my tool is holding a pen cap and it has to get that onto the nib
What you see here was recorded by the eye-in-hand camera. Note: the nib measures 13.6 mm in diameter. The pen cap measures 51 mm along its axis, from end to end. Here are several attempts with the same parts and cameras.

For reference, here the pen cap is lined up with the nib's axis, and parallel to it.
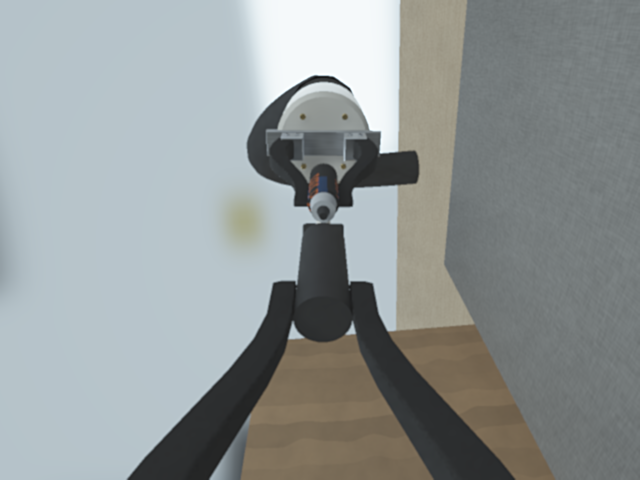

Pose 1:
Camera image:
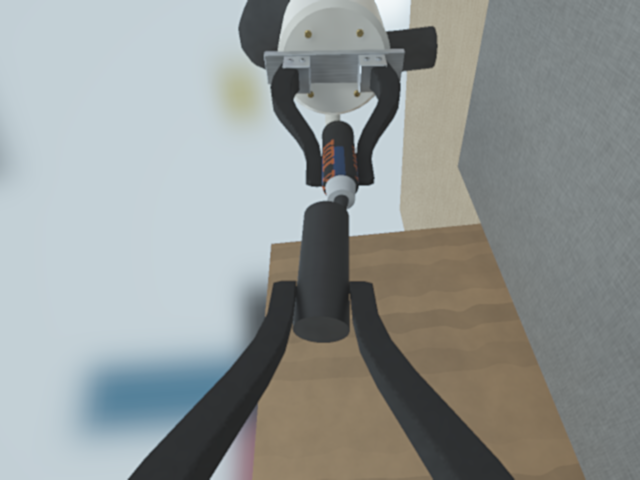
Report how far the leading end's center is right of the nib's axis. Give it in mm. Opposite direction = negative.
-6.5
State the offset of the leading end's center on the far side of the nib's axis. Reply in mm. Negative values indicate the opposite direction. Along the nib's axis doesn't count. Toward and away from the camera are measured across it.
-2.3
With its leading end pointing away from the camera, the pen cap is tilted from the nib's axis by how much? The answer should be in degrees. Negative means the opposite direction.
-3
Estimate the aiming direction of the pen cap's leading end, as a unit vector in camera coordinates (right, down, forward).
[0.04, -0.77, 0.63]

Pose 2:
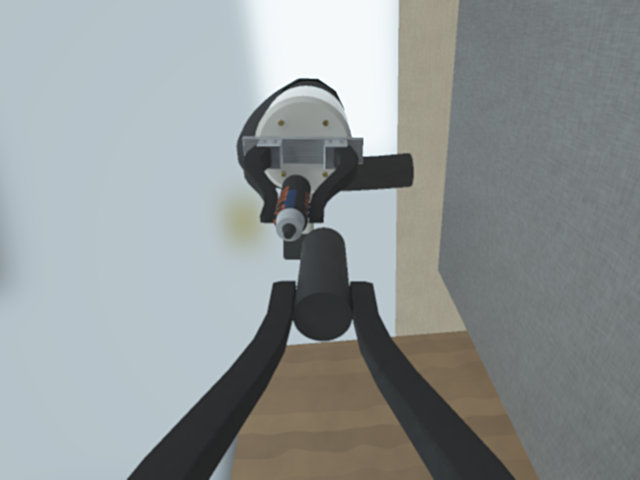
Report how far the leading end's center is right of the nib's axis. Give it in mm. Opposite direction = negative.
16.1
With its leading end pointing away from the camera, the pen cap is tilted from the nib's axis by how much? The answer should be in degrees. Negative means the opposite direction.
4
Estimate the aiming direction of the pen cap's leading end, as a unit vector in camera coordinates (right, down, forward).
[0.01, -0.43, 0.90]
